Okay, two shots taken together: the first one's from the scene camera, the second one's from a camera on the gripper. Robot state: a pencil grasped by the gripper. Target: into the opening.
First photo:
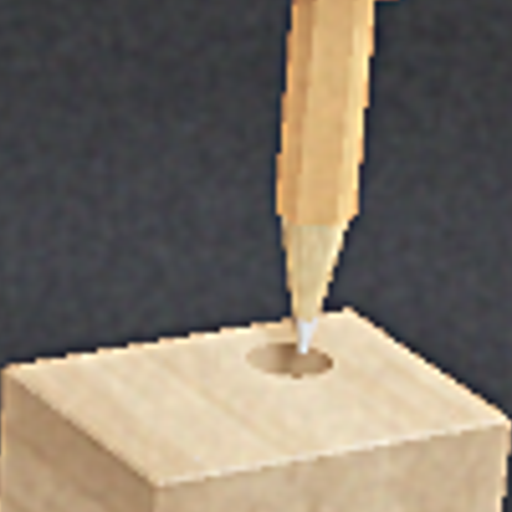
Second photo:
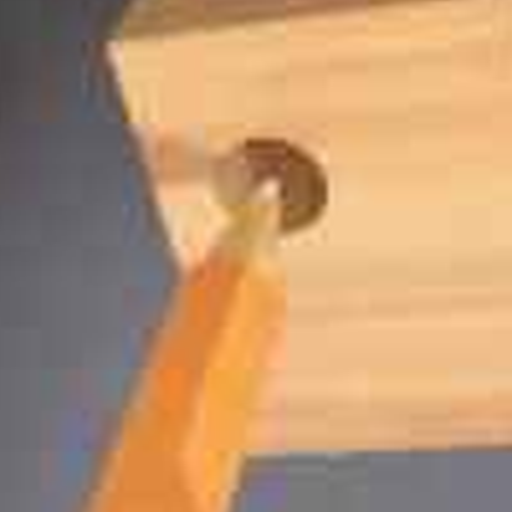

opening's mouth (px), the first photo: (289, 360)
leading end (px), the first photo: (302, 351)
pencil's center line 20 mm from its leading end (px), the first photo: (318, 178)
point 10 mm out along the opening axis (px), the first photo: (297, 275)
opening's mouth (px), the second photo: (270, 187)
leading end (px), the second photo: (271, 182)
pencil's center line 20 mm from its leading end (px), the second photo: (217, 340)
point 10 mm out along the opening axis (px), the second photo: (246, 259)
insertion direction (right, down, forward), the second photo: [0.23, -0.56, 0.80]
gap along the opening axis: 1 mm
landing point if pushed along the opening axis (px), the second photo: (274, 174)
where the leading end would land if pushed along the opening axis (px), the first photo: (301, 360)
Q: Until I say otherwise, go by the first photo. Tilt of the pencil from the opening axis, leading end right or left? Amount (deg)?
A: 0 degrees
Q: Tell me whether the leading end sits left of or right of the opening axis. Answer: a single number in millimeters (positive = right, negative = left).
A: 1
